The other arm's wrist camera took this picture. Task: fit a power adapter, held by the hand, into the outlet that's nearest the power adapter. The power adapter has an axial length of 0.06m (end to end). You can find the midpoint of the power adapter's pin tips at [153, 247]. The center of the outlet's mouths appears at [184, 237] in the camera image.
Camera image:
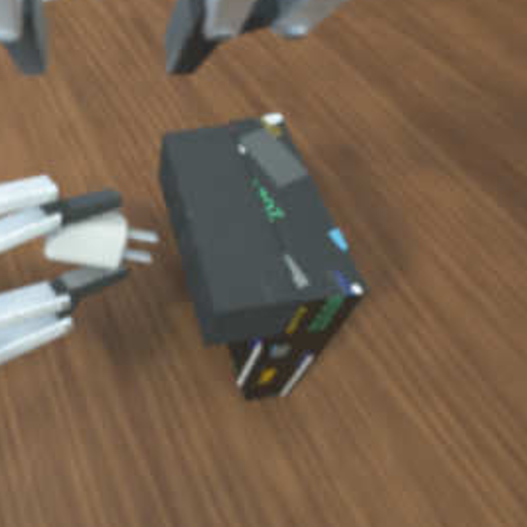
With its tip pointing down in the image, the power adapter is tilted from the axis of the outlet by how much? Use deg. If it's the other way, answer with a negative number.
16
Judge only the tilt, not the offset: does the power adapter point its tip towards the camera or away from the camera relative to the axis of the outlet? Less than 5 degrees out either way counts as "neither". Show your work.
If it were straight, the power adapter would be seen about 81° from end-on
It's seen about 71° from end-on
Its rear end leans 81 - 71 = 10° towards the camera, so its tip points away from the camera
=> away
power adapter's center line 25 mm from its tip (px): [110, 240]
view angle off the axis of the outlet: 78 degrees
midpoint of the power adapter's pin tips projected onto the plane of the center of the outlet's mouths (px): [185, 243]
